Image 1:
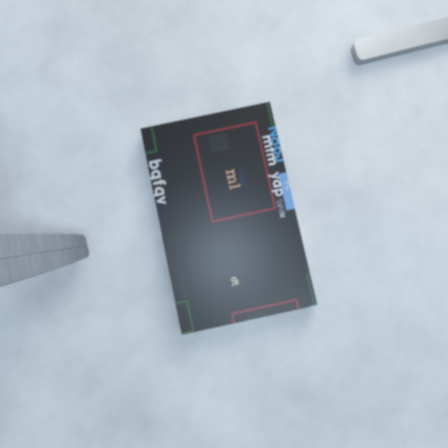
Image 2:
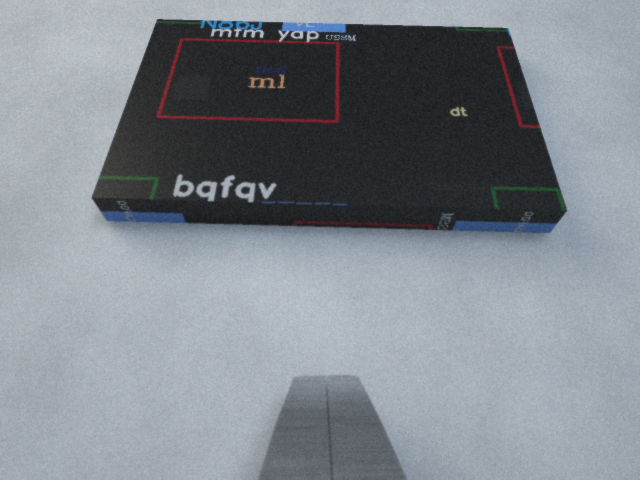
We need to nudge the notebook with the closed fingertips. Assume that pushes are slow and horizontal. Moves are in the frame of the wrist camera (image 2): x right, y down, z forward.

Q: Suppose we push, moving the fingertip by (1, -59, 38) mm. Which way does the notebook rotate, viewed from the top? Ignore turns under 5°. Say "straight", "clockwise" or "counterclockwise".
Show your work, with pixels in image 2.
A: The push goes from (325, 384) to (327, 157).
In image 2, it goes mostly up.
The center of mass is at (330, 113).
The push's line passes through the center of mass.
Pushing up, through the center of mass, slides it with almost no turn.
Answer: straight

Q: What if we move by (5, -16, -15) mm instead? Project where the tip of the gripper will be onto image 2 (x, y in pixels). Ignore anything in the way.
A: (351, 329)

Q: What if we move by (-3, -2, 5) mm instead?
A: (311, 371)
